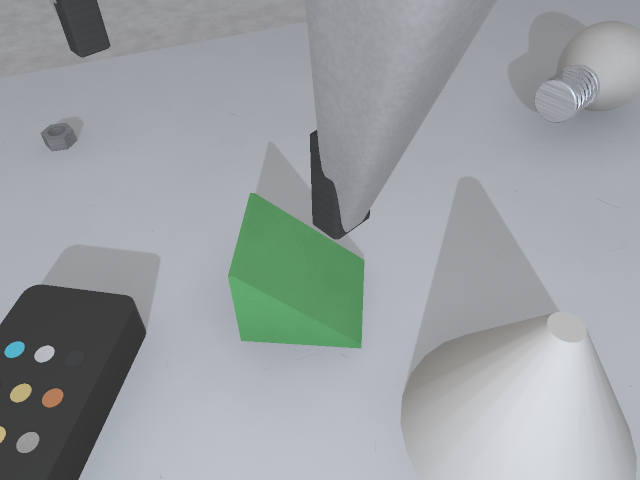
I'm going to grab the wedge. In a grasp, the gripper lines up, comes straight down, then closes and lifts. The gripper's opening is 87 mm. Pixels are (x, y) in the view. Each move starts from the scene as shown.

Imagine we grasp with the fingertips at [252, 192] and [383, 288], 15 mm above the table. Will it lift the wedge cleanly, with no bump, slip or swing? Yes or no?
No

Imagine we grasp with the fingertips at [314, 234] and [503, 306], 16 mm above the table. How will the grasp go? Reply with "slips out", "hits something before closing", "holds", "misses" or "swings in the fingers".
hits something before closing

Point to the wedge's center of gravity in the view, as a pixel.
[288, 278]
